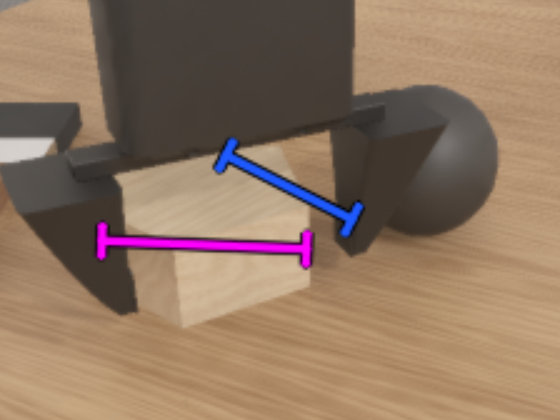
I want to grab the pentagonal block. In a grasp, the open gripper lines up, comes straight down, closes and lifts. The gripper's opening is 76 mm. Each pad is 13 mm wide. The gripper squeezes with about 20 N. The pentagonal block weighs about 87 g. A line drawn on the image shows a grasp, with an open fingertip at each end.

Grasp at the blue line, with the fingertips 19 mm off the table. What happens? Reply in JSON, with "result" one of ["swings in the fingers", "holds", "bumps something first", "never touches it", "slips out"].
{"result": "slips out"}
